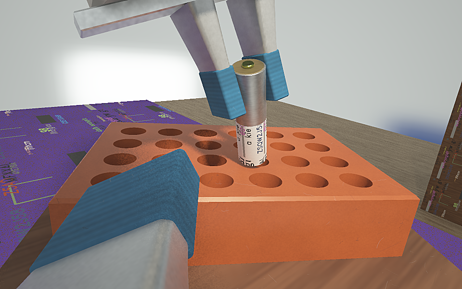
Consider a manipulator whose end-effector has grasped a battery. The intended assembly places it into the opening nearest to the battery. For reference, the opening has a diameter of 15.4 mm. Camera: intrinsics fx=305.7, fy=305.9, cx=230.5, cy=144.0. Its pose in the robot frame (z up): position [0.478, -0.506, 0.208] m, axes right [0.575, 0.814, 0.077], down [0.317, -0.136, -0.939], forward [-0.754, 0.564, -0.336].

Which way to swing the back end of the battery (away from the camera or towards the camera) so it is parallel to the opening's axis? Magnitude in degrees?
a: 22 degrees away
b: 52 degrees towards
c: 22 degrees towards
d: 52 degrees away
a
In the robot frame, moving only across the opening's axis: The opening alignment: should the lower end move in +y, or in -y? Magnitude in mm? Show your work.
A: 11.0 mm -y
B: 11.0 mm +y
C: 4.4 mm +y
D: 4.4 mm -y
Move right ≈ 1.2 mm, along [0.66, 0.75, 0.00]
Move away from the camera ≈ 5.3 mm, along [-0.75, 0.66, 0.00]
y: 1.2 × 0.75 + 5.3 × 0.66 = 4.4 mm
So: C
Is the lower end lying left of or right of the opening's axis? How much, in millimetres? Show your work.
Lower end at (252, 156), opening at (254, 160)
Gap along the axis ≈ 4.1 mm
Pushed straight in, it lands at (251, 164)
Its miss has a component of 2.4 px left
Scale that way ≈ 1.93 px/mm
Offset = 2.4 / 1.93 = 1.2 mm
So: 1.2 mm left
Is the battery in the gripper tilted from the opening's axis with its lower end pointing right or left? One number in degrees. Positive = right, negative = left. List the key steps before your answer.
Lower end at (252, 156)
50 mm back along its center line: (248, 66)
If it were straight, that would be at (263, 54)
The difference has a component of 13.2 px left
At about 2.34 px/mm, that's 13.2 / 2.34 = 5.6 mm
Its back end leans asin(5.6 / 50) = 6° that way, so its lower end points right
So: 6
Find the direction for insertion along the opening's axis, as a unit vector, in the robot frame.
[0.00, 0.00, -1.00]
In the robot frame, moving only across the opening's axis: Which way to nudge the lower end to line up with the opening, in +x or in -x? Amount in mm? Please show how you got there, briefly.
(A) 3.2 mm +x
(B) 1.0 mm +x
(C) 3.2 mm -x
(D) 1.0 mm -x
Move right ≈ 1.2 mm, along [0.66, 0.75, 0.00]
Move away from the camera ≈ 5.3 mm, along [-0.75, 0.66, 0.00]
x: 1.2 × 0.66 + 5.3 × -0.75 = -3.2 mm
So: C
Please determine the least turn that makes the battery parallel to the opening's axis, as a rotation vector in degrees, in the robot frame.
[-20, -12, 0]
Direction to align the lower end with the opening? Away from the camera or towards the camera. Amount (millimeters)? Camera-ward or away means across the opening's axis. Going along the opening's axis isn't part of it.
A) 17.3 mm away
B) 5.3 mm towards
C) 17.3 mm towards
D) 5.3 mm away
D
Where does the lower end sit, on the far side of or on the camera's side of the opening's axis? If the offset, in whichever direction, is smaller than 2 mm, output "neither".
Camera's side
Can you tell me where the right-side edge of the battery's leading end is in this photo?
(266, 157)
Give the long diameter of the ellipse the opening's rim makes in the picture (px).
29
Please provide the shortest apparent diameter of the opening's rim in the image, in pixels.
11
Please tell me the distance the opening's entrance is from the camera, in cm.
16.2 cm
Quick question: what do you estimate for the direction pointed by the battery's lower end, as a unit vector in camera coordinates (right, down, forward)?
[0.08, 0.75, 0.65]
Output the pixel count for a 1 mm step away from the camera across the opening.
0.7
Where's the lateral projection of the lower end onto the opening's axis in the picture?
(255, 153)
